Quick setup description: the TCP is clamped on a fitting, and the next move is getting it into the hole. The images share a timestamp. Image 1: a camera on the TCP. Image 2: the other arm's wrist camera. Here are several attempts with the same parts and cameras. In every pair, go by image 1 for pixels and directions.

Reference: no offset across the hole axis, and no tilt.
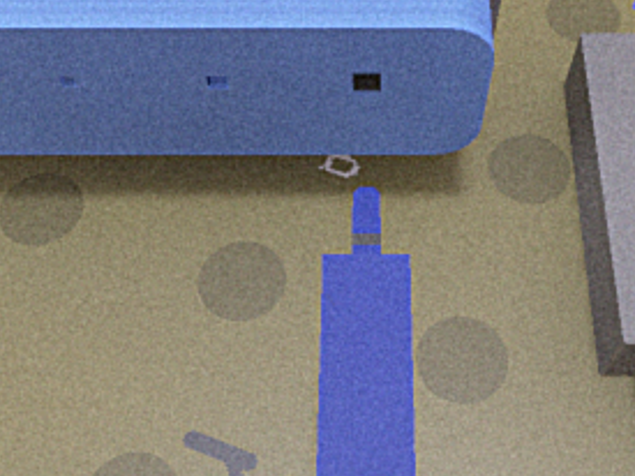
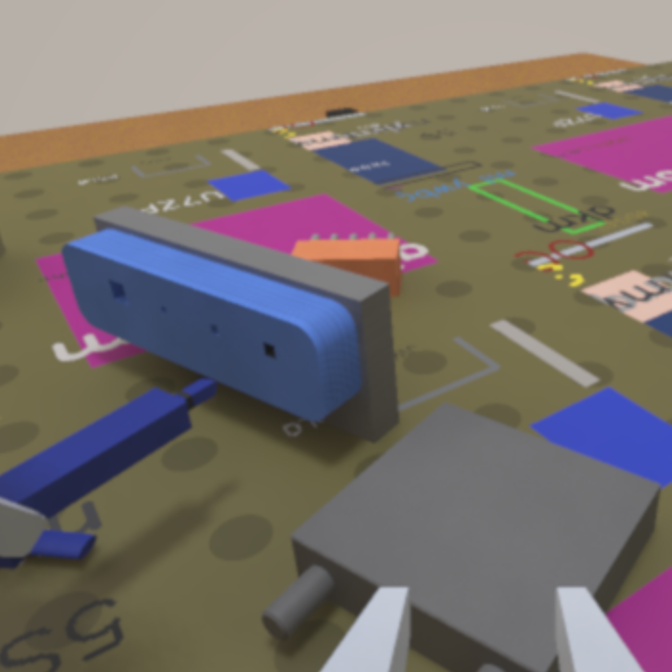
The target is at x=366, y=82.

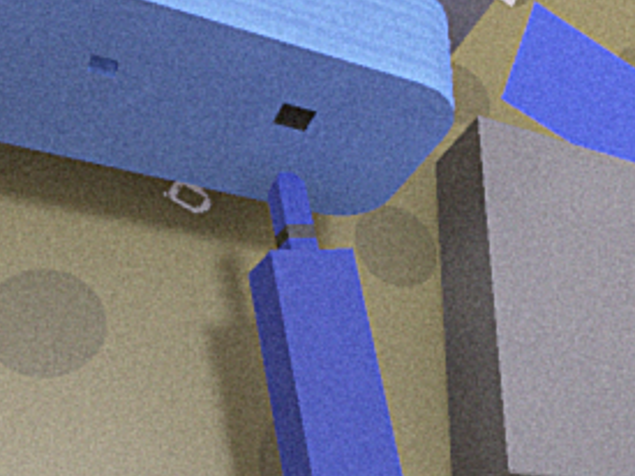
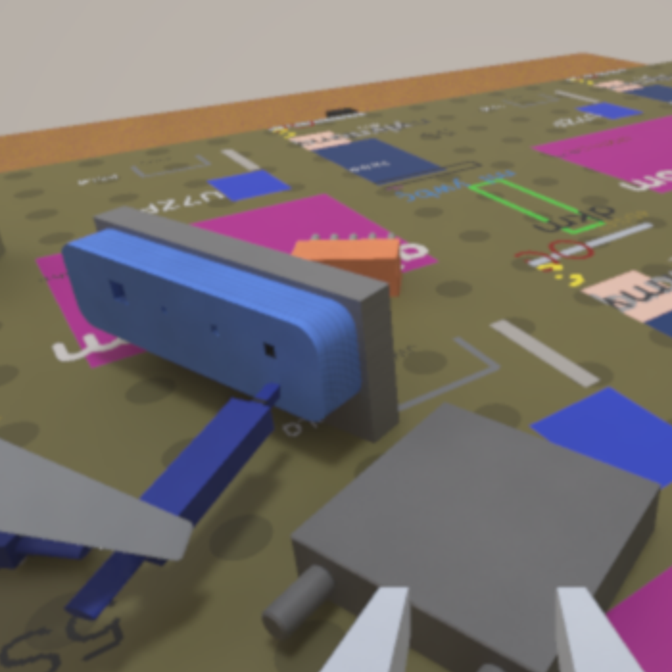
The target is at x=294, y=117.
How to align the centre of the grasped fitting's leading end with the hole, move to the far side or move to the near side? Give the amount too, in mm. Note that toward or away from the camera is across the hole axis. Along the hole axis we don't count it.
Near side, 10.0 mm
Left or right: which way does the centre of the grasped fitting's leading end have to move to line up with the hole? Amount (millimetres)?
Right, 1.0 mm
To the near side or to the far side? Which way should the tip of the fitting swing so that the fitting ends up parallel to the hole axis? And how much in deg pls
Far side, 9°

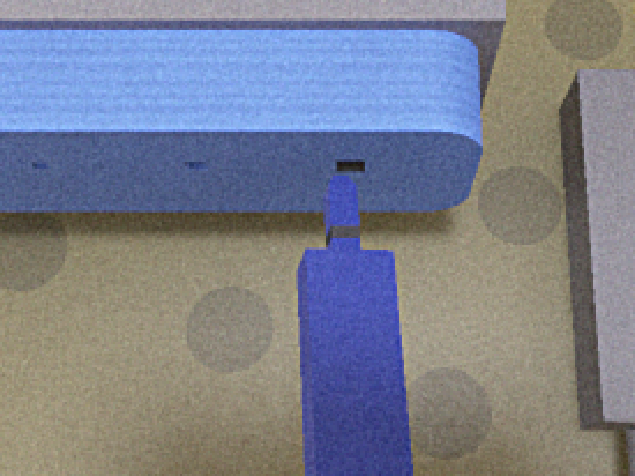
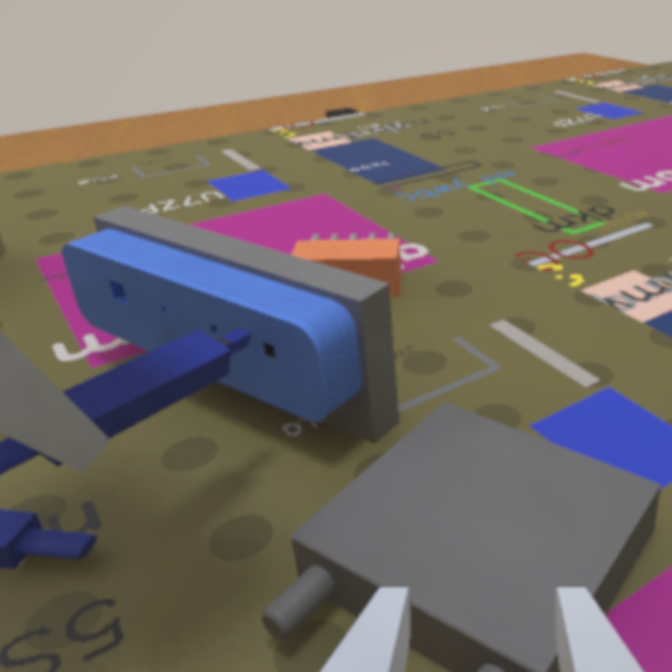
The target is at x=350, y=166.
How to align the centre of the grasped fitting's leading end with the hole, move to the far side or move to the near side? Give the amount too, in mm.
Far side, 6.7 mm
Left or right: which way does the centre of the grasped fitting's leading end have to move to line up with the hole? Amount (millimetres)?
Right, 1.5 mm
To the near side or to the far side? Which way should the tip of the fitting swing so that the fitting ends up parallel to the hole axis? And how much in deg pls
Near side, 6°

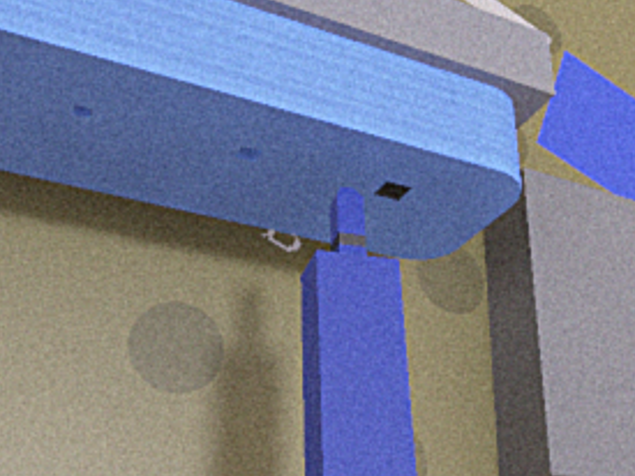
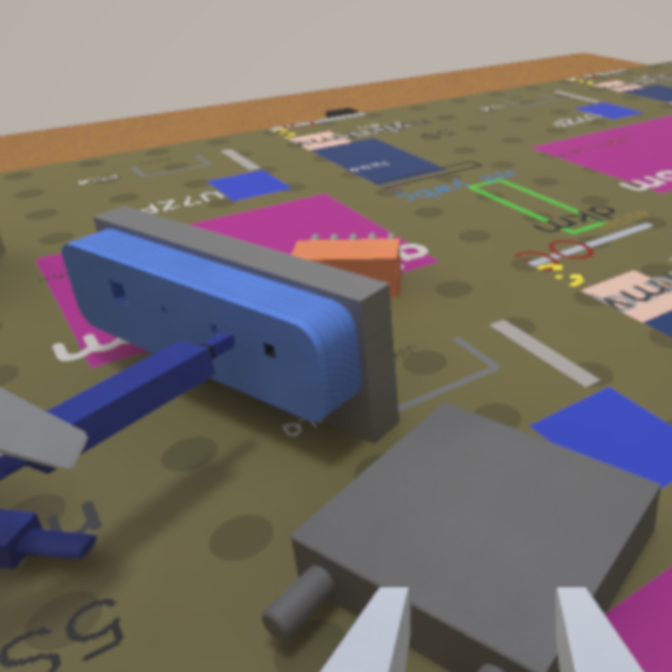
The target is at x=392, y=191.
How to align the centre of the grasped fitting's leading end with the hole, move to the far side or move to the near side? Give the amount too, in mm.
Far side, 6.7 mm
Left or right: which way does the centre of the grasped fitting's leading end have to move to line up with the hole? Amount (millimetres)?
Right, 6.5 mm
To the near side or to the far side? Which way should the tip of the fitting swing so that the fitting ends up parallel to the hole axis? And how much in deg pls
0°
